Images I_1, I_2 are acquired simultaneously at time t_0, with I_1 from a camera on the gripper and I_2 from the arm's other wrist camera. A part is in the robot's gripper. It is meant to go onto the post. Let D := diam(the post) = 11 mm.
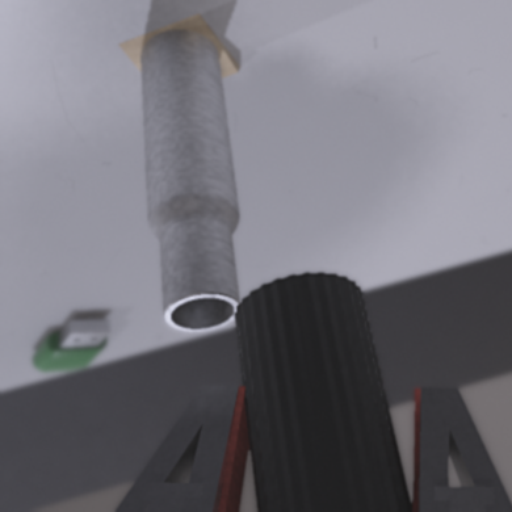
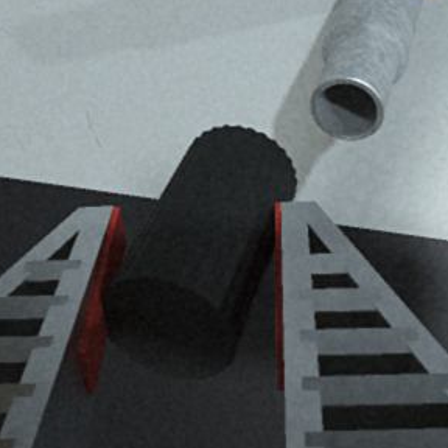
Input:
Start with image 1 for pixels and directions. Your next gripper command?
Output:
Move the part 13 mm left and 10 mm farther from the camera. Then push it straight on.
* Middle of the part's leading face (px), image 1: (300, 307)
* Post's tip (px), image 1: (202, 313)
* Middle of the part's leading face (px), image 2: (241, 173)
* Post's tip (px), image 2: (346, 110)
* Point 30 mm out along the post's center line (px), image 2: (301, 248)
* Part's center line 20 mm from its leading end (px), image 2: (197, 266)
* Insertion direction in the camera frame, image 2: [0.25, -0.56, 0.79]
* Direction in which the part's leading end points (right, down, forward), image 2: [0.25, -0.56, 0.79]
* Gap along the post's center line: 7 mm
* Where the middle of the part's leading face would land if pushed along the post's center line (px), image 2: (254, 145)
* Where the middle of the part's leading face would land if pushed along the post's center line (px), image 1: (292, 262)

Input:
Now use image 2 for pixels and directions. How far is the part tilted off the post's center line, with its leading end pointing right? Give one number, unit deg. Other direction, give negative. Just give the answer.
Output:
0
